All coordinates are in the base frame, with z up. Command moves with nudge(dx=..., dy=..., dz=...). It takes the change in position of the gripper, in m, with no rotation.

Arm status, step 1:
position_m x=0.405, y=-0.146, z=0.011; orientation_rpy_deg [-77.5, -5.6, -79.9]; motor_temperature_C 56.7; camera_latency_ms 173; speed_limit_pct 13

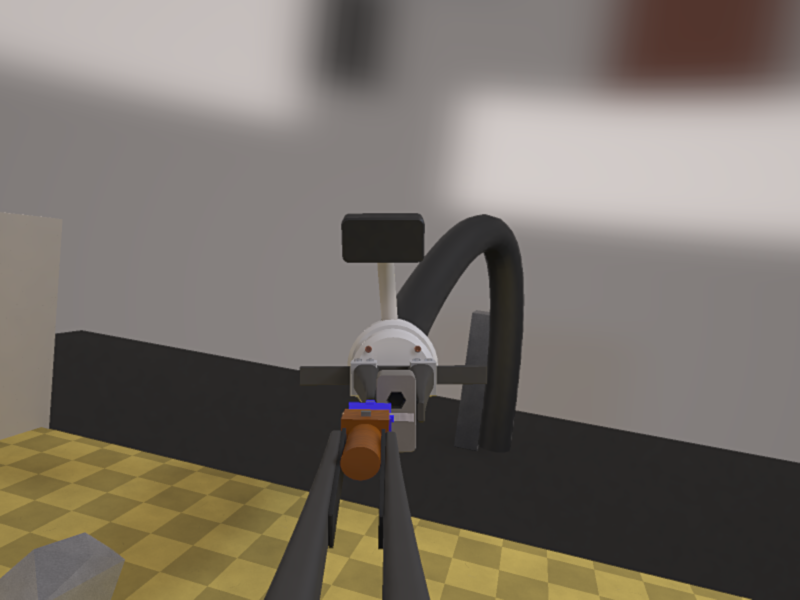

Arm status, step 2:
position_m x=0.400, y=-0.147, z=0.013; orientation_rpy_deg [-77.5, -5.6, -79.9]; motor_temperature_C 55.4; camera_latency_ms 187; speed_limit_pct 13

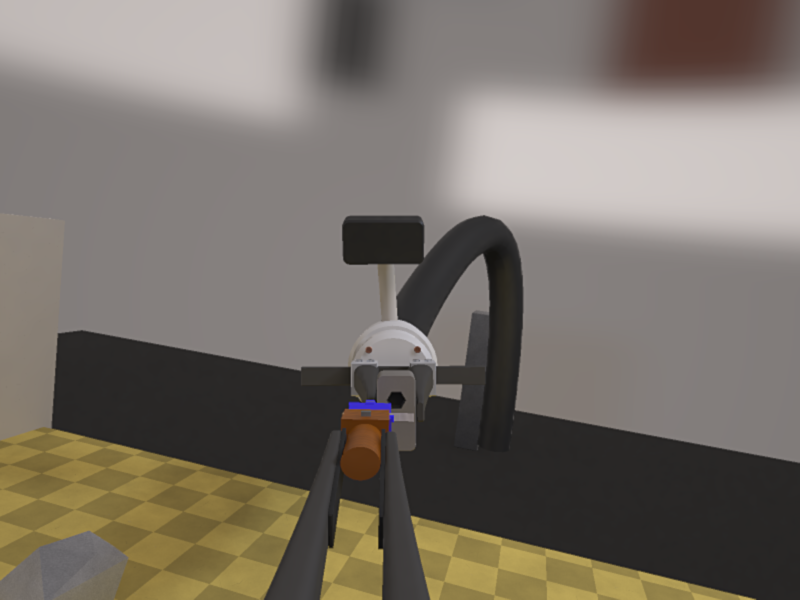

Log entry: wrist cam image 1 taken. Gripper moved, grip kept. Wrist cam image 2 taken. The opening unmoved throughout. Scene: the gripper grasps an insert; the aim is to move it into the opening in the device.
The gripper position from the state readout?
x=0.400, y=-0.147, z=0.013
